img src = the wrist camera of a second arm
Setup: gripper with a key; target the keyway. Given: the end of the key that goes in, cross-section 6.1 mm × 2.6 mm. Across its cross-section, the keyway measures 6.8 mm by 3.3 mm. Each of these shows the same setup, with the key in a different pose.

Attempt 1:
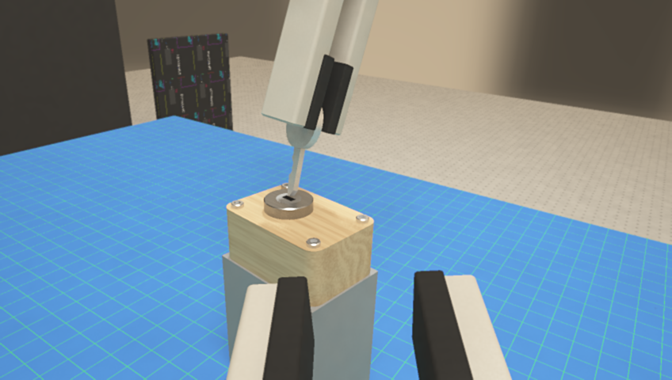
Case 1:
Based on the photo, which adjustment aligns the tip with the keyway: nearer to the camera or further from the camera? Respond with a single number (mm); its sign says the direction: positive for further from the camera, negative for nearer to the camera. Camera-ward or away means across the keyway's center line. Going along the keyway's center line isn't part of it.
-0.9
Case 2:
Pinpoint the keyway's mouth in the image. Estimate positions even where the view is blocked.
(288, 198)
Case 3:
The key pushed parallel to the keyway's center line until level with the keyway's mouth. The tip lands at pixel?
(290, 197)
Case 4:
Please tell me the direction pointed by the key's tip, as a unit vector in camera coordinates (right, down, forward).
[-0.19, 0.98, 0.09]

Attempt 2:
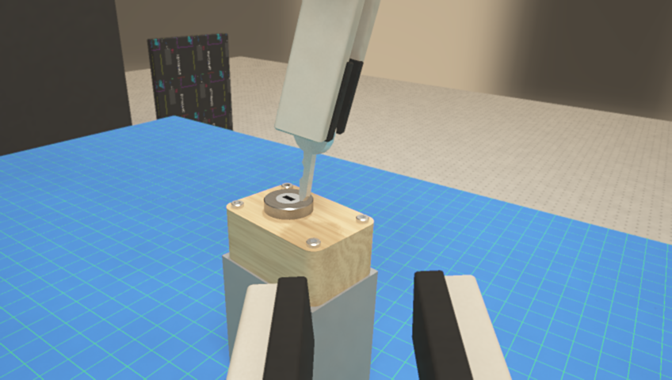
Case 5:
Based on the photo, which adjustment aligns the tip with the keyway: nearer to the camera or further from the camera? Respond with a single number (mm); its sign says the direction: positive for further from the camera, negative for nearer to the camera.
7.9
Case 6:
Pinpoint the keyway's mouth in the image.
(288, 198)
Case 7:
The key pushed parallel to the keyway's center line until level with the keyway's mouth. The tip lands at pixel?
(302, 205)
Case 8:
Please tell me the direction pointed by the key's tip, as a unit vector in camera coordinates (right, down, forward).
[-0.16, 0.94, 0.31]
